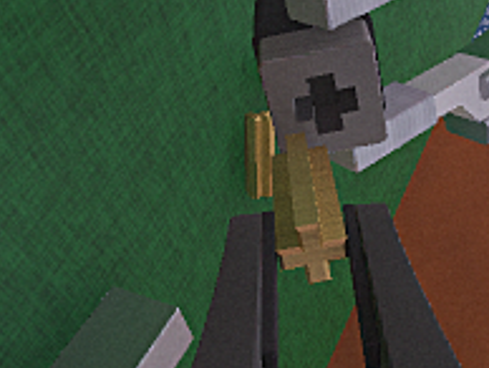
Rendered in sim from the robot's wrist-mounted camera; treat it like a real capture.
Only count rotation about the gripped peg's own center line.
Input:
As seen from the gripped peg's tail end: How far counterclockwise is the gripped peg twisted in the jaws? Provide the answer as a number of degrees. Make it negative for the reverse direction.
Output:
6.0
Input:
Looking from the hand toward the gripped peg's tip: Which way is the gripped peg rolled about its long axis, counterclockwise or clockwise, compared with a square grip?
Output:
counterclockwise
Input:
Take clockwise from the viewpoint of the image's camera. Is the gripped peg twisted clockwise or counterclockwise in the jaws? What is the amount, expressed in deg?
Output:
counterclockwise, 6.0°
